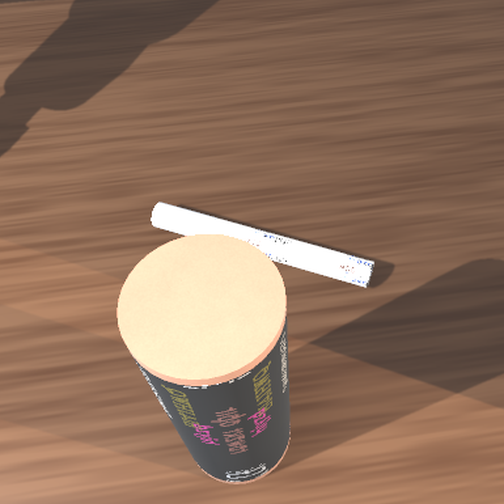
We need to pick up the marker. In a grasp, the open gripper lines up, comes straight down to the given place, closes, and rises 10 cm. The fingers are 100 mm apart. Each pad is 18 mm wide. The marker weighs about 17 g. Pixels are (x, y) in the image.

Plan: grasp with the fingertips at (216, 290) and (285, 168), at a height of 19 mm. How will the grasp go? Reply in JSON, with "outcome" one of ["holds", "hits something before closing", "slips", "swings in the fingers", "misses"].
{"outcome": "misses"}
